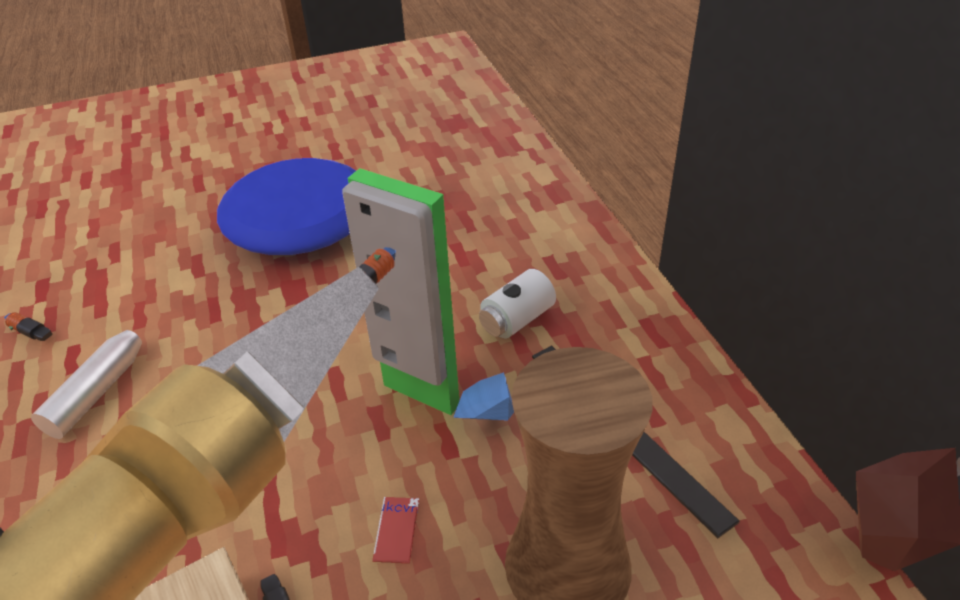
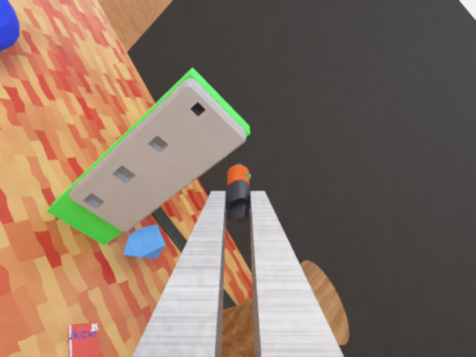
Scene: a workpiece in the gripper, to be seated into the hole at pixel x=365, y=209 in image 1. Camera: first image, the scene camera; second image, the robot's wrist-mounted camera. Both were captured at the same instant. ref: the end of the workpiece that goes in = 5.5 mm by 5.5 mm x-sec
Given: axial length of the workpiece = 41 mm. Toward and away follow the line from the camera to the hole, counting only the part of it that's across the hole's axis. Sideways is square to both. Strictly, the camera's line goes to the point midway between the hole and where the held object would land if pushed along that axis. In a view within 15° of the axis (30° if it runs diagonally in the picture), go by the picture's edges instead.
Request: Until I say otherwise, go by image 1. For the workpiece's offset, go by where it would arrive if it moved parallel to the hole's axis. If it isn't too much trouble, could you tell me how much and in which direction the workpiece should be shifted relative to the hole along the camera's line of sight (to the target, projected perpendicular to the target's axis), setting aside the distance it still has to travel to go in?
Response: 22 mm away from the camera

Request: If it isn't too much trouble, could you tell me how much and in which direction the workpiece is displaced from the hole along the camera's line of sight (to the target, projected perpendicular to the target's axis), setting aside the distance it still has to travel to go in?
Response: 22 mm toward the camera

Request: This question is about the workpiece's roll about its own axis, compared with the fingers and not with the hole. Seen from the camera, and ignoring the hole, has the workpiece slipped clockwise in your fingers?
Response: No

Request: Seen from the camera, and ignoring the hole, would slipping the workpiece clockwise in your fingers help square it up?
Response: Yes

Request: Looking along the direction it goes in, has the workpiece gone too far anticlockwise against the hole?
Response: No

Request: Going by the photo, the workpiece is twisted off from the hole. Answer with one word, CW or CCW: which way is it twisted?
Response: CW
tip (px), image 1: (392, 251)
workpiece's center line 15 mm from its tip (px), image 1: (372, 271)
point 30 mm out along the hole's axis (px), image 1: (325, 243)
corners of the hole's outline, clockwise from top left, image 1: (359, 202), (369, 205), (371, 216), (361, 212)
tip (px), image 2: (238, 166)
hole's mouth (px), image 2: (198, 109)
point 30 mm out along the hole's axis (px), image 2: (191, 137)
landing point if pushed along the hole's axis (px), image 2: (238, 145)
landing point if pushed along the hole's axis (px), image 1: (420, 225)

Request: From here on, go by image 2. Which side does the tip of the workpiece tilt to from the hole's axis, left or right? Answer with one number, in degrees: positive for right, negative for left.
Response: 0

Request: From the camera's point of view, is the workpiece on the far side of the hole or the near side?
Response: The far side

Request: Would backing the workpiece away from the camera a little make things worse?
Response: Yes
